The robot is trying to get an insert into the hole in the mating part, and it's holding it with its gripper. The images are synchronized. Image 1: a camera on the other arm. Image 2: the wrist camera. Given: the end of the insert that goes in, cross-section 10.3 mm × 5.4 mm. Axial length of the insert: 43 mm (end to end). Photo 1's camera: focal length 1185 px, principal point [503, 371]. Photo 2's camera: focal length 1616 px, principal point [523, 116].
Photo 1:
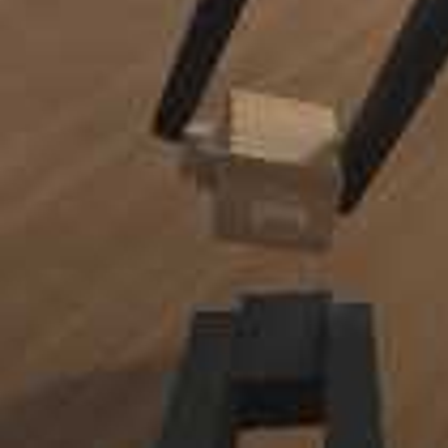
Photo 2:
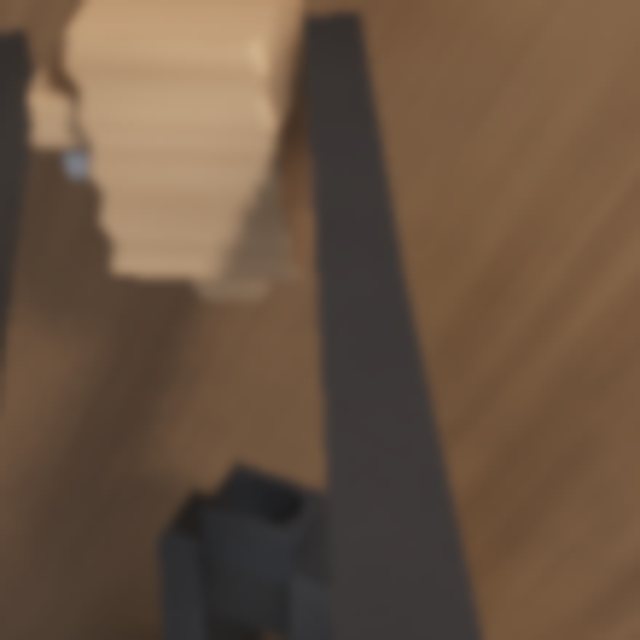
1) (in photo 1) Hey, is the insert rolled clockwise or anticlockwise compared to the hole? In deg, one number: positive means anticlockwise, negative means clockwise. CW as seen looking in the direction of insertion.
+15.7
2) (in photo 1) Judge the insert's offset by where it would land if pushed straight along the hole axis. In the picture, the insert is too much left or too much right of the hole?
Too much left
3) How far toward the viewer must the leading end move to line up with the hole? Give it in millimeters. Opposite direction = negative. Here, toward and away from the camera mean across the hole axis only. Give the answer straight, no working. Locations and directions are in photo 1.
+4.6
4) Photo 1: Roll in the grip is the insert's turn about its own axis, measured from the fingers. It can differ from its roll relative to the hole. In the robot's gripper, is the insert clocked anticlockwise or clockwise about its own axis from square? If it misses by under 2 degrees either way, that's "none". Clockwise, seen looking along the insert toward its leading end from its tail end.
Clockwise
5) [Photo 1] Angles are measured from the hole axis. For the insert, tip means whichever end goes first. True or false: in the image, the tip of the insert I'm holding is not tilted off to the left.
True
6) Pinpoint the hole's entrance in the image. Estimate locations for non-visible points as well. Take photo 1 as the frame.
[289, 315]
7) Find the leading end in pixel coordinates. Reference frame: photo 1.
[279, 230]
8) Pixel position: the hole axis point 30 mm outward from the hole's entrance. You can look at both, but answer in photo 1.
[295, 225]
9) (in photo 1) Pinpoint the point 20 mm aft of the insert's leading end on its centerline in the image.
[276, 183]
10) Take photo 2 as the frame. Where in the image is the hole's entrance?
[264, 499]
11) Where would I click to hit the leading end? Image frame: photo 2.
[234, 287]
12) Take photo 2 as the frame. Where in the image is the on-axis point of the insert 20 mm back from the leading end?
[211, 162]
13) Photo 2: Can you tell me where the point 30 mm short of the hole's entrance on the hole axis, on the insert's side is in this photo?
[247, 347]
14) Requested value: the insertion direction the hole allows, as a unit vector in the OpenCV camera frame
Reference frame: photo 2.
[-0.02, 0.80, 0.61]
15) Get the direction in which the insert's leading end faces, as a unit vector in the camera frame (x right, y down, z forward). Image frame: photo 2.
[0.03, 0.82, 0.58]
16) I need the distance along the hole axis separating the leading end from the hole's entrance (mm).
35.7
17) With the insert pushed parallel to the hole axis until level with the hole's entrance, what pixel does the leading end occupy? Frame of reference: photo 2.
[255, 470]
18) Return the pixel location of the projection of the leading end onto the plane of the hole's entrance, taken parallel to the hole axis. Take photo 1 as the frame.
[270, 336]
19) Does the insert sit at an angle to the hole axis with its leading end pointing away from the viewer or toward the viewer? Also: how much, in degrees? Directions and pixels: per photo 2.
2.8 degrees toward
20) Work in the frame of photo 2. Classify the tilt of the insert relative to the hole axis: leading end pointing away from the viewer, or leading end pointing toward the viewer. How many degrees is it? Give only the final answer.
2.8 degrees toward
